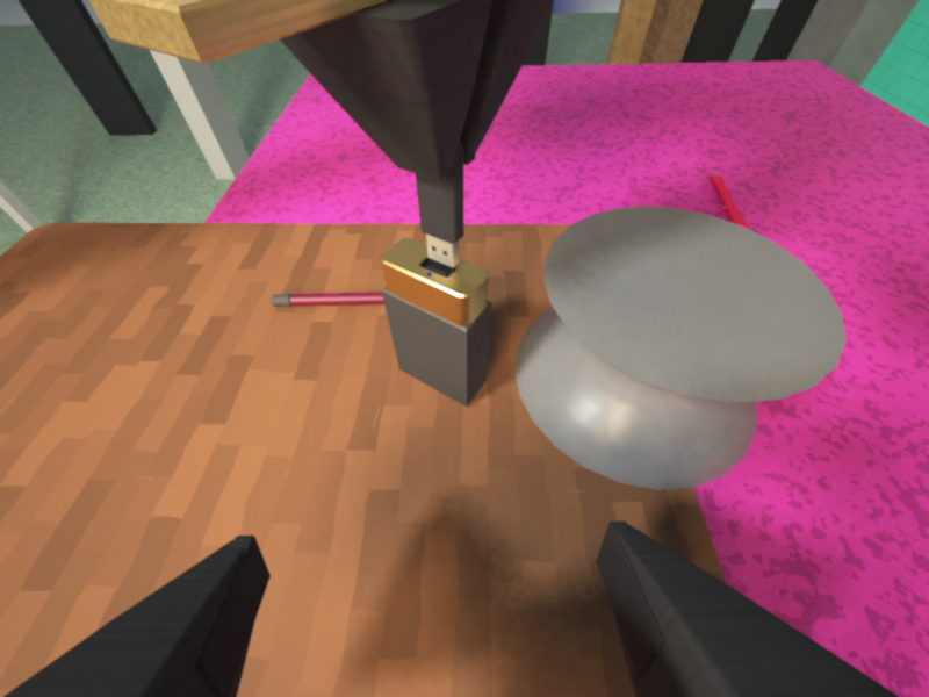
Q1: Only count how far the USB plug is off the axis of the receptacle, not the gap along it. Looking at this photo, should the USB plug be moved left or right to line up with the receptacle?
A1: It should be moved left.
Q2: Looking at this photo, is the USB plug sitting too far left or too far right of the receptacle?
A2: It's sitting too far right.
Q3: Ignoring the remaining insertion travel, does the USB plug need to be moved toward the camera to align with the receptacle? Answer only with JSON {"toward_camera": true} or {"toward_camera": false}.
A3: {"toward_camera": true}
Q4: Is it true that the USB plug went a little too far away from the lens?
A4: Yes
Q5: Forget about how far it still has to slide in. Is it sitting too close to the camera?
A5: No
